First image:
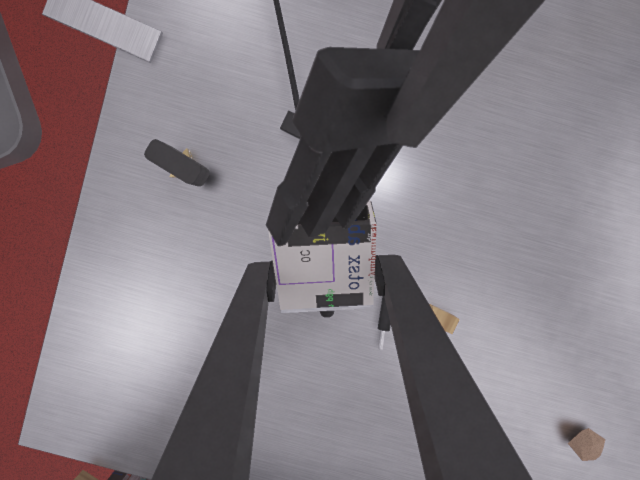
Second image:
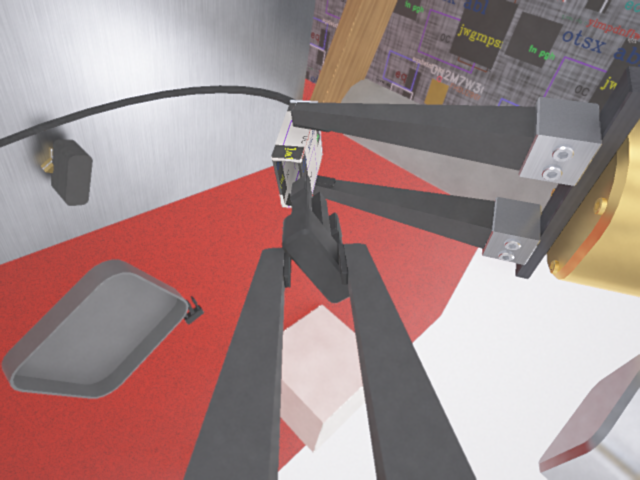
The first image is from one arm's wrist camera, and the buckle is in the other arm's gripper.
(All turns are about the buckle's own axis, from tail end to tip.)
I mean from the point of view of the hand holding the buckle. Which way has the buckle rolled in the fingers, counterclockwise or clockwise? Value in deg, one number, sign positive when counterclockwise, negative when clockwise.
31.5
